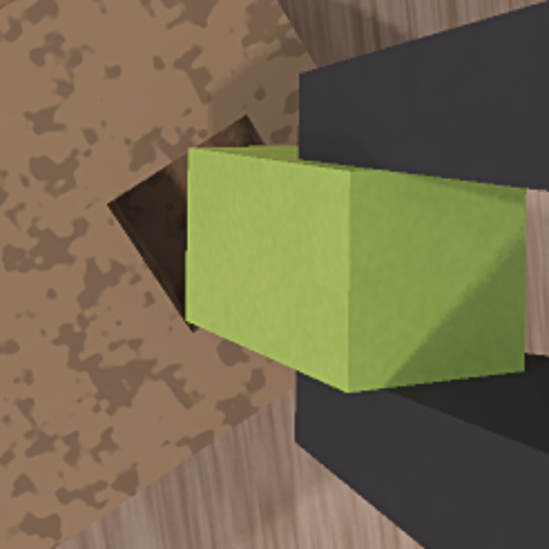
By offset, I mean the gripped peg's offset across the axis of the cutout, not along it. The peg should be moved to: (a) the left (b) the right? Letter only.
a
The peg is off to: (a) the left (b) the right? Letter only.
b
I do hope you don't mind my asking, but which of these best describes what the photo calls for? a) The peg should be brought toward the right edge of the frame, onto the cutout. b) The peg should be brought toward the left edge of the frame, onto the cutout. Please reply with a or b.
b
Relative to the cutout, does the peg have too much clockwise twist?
Yes.
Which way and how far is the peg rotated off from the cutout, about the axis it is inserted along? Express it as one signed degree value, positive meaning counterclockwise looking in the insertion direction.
-35°
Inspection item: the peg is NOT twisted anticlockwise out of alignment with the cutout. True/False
True
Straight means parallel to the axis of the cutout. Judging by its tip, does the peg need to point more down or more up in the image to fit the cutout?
up
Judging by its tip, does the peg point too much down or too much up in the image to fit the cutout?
down
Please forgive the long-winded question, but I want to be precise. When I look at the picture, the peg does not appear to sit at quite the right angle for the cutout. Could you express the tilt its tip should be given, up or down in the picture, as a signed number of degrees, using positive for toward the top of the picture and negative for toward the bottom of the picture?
+9°
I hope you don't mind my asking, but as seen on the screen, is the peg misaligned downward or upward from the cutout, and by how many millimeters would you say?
Upward, 1.9 mm
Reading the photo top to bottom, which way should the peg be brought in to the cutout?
Toward the bottom
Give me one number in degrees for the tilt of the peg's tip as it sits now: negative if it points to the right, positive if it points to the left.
+14°
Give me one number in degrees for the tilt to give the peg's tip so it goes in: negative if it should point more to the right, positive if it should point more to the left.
-14°
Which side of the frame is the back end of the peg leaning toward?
Right
